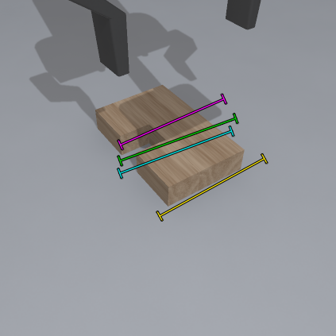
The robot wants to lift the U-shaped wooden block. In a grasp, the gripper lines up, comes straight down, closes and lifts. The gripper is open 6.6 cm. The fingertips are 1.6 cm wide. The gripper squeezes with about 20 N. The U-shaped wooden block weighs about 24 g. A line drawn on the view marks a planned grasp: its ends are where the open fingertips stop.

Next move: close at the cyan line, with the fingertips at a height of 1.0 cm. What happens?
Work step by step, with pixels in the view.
Open fingertips: (119, 173) and (231, 131)
Way in: clear.
The fingers overlap it by 0.4 cm from their tips.
Width at the pads: 4.5 cm
Once gripped, the pads press on it head-on.
Weight: about 24 g
Center of mass: (166, 137), 1.5 cm horizontally from the middle of where it's gripped
The pads can hold that.
Answer: It's held firmly, and lifts cleanly.
